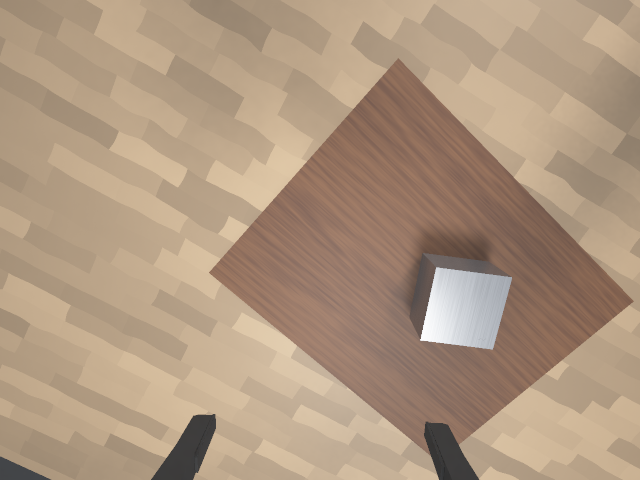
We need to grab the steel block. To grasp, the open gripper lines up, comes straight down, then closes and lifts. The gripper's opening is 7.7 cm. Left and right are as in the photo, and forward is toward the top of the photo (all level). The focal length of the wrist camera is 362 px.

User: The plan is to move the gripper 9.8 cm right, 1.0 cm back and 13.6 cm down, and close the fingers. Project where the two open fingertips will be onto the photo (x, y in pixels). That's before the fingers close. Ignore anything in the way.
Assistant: [404, 301] and [510, 304]

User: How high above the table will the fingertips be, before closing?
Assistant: 2.4 cm

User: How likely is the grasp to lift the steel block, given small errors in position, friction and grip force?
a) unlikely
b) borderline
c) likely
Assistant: c

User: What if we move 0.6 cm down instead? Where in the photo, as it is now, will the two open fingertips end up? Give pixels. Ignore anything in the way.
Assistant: [221, 409] and [421, 417]

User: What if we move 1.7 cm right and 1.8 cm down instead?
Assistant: [268, 390] and [454, 397]

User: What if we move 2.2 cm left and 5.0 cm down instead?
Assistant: [202, 348] and [354, 353]
